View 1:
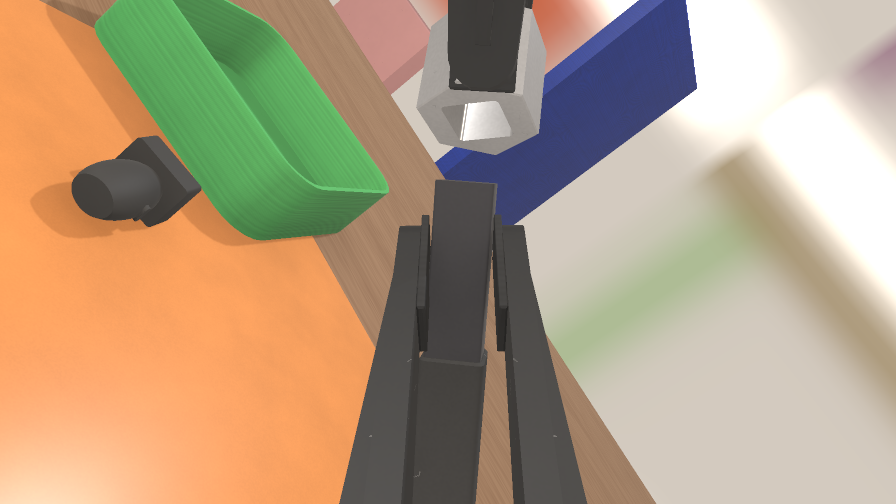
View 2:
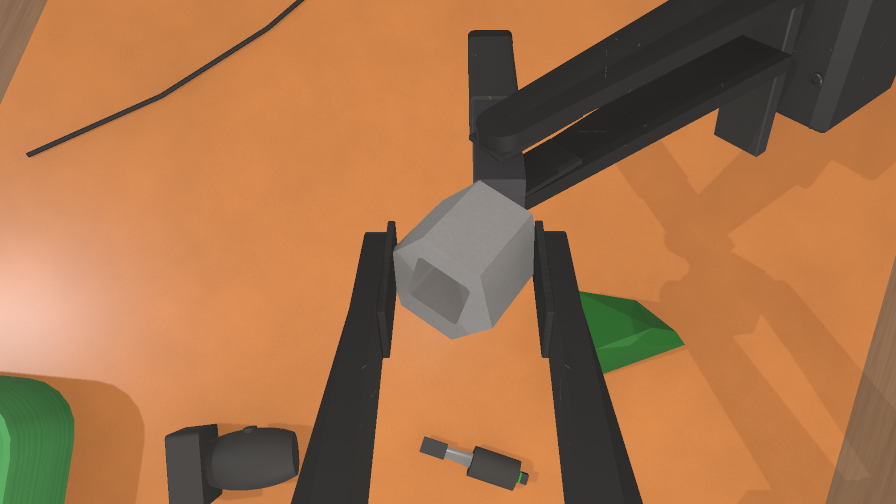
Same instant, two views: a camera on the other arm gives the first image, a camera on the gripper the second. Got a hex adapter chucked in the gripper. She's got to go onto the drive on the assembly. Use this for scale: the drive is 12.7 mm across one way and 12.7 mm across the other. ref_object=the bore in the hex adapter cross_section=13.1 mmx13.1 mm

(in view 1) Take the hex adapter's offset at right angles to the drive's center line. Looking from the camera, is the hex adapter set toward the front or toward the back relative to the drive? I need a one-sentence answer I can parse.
It is set toward the back.

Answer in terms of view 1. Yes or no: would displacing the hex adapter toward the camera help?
Yes

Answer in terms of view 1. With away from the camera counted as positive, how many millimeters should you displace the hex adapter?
-2.4 mm

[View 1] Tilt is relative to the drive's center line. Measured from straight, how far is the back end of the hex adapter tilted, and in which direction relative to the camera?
31°, away from the camera

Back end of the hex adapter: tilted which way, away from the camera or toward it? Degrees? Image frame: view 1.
Away from the camera, 31°

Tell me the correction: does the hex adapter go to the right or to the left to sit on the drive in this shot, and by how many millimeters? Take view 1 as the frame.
To the left, 1.3 millimeters

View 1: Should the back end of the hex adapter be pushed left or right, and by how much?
Left, 3°

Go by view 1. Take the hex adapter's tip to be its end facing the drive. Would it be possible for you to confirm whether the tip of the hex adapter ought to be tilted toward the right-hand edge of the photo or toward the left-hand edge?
It ought to be tilted toward the right-hand edge.
